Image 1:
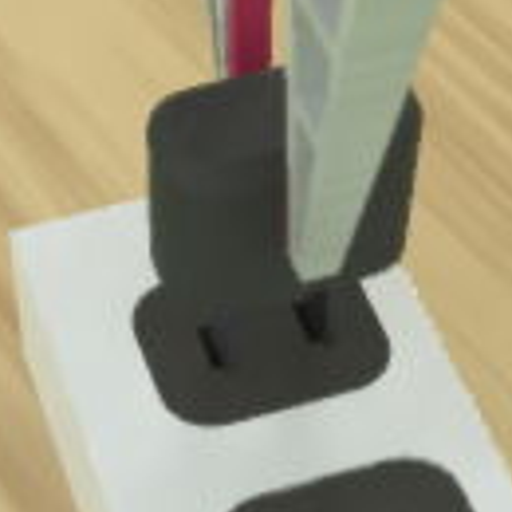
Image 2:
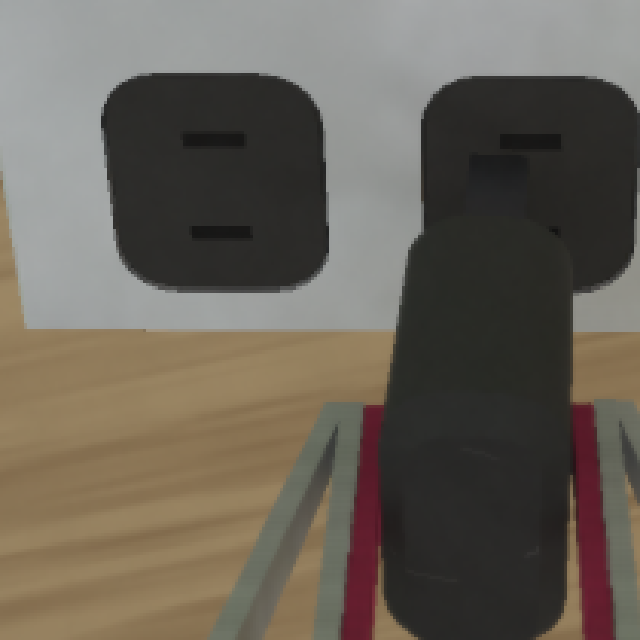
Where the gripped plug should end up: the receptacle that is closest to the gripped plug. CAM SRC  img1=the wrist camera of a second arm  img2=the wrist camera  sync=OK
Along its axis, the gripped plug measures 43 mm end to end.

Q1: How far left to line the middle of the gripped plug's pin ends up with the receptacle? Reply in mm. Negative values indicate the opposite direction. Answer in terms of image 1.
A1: 1.6
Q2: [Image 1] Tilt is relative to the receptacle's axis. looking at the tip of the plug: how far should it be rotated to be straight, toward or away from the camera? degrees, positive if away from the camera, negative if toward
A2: -2°
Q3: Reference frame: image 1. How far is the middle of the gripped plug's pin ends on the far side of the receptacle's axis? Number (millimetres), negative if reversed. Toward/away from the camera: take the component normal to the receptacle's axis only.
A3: -3.0
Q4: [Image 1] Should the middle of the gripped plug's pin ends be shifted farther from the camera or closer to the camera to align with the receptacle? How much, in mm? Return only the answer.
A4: 3.0 mm farther
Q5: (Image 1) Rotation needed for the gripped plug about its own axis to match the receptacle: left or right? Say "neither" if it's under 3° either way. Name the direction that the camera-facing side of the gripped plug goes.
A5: neither
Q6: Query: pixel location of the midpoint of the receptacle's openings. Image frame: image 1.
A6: (260, 334)
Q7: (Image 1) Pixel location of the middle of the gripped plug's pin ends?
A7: (272, 341)
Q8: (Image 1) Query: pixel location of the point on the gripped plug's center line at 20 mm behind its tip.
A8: (278, 240)
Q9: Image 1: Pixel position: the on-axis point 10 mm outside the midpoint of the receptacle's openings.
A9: (261, 283)
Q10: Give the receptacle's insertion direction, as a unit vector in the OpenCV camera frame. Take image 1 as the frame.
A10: [0.01, 0.62, 0.78]
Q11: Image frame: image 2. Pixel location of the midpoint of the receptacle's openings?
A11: (529, 188)
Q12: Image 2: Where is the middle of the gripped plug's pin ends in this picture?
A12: (499, 205)
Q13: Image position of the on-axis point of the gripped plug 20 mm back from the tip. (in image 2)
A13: (488, 342)
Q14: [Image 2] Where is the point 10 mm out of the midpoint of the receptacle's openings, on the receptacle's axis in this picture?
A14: (530, 251)
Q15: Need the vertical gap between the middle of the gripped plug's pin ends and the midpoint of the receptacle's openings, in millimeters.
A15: 2.4
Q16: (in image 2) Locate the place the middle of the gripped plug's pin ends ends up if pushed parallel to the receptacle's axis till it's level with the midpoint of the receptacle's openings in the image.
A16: (499, 191)
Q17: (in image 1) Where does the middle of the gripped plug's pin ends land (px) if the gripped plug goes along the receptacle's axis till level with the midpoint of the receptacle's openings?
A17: (272, 353)
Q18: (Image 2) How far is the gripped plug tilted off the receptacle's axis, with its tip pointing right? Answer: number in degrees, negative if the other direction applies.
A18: 3
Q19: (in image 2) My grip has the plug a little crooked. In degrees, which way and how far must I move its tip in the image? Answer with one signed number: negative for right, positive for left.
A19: 3°
